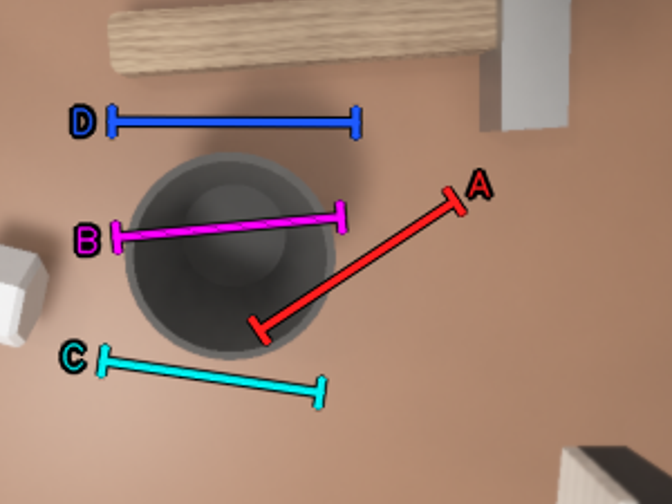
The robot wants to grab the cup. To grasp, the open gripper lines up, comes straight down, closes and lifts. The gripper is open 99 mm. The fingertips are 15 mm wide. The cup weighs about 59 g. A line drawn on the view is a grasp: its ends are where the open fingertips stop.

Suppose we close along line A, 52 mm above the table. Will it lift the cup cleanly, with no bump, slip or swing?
No
